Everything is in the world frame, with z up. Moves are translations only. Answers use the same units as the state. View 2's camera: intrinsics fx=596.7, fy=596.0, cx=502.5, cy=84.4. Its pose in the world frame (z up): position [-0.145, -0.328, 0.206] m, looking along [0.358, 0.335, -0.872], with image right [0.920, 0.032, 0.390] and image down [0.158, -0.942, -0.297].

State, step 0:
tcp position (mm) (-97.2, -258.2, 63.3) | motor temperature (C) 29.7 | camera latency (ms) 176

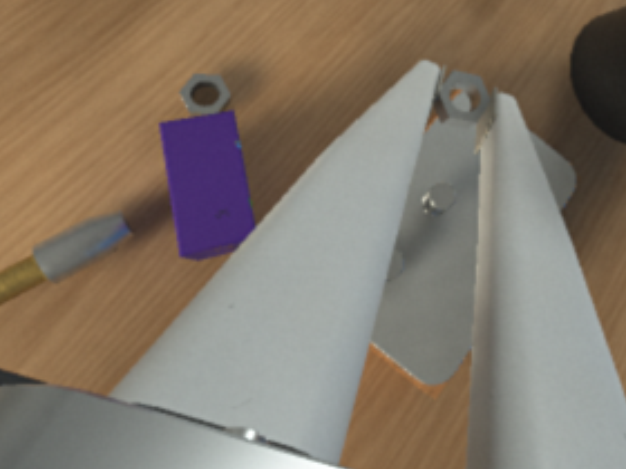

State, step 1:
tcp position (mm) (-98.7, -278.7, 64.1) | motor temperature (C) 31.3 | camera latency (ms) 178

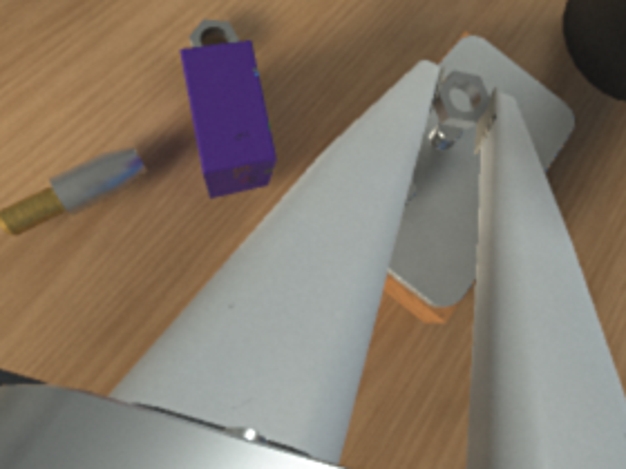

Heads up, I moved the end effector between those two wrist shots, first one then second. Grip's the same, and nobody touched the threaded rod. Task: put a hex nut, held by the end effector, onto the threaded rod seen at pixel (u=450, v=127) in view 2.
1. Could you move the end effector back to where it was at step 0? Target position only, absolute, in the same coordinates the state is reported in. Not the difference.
(-97.2, -258.2, 63.3)
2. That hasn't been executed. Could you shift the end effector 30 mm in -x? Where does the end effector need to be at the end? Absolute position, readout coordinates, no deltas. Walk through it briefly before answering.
Now at (-98.7, -278.7, 64.1)
Move by (-30.0, 0.0, 0.0)
x: -98.7 - 30.0 = -128.7
y: -278.7 + 0.0 = -278.7
z: 64.1 + 0.0 = 64.1
Answer: (-128.7, -278.7, 64.1)
